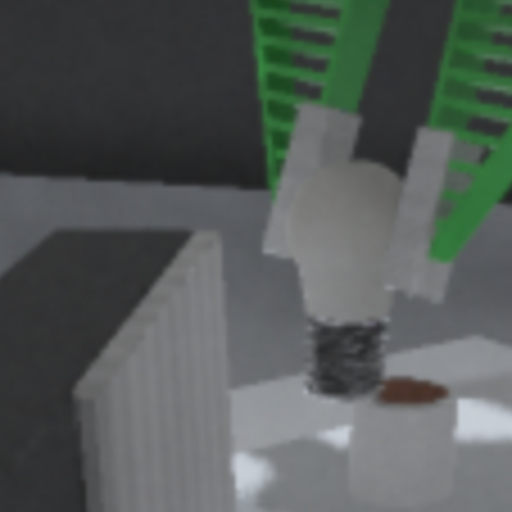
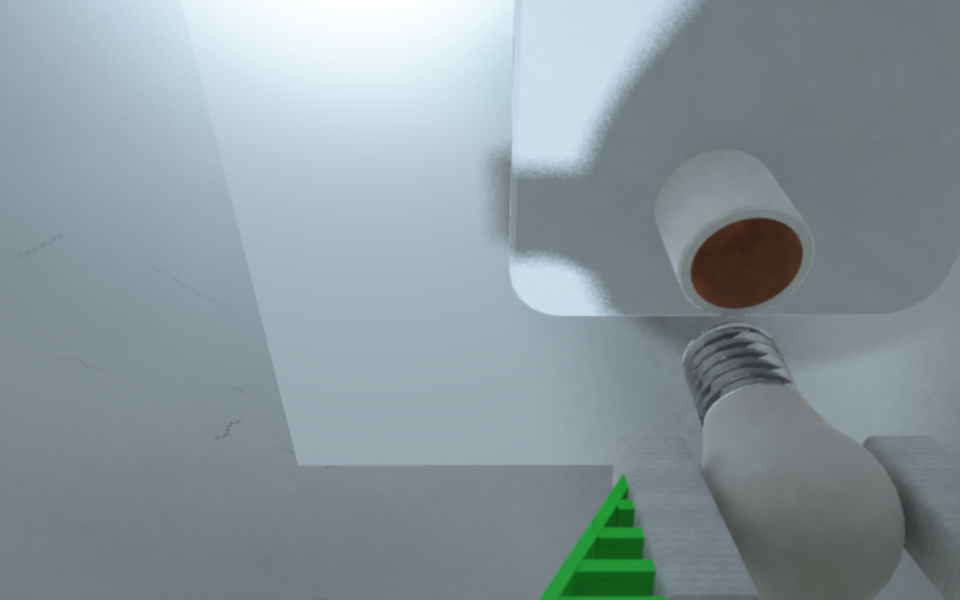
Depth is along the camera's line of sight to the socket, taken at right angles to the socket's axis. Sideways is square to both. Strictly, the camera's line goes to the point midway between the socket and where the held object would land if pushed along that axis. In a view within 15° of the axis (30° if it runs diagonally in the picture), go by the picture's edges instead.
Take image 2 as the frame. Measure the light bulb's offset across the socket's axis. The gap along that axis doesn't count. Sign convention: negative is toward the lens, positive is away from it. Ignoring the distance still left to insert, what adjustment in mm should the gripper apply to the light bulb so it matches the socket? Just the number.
-12

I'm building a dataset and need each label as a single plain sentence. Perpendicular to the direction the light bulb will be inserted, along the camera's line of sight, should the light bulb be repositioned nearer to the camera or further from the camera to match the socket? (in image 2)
It should be repositioned nearer to the camera.

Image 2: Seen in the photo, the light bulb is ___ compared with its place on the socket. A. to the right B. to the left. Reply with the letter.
B
